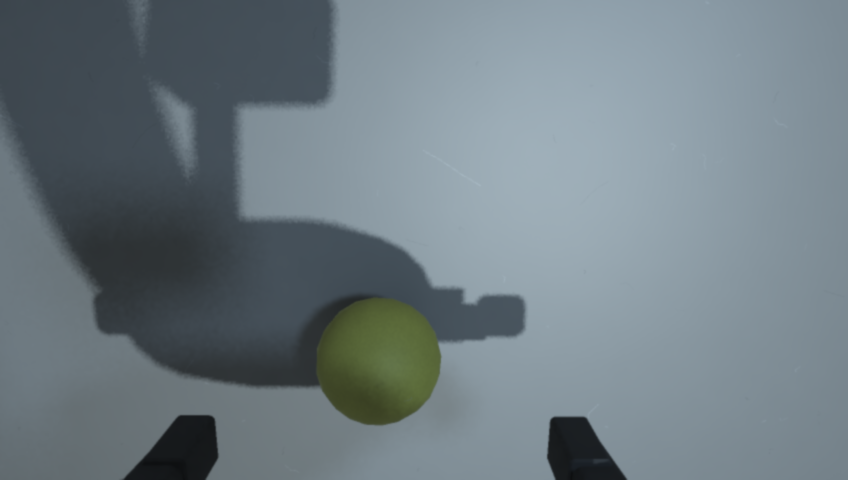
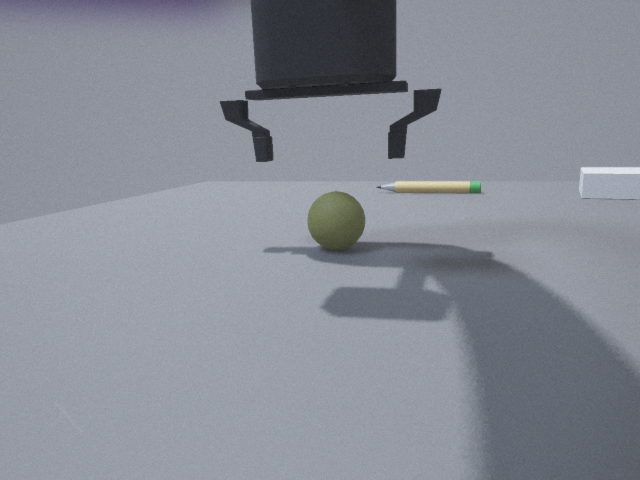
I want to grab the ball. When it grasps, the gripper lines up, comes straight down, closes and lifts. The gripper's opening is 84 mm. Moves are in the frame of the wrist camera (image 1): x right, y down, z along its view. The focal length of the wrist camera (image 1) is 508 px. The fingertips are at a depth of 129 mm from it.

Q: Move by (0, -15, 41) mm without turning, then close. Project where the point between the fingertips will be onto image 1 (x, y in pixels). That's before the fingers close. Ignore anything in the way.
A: (394, 344)

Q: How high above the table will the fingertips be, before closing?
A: 21 mm

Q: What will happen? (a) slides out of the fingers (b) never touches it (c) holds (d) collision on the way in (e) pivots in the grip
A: c
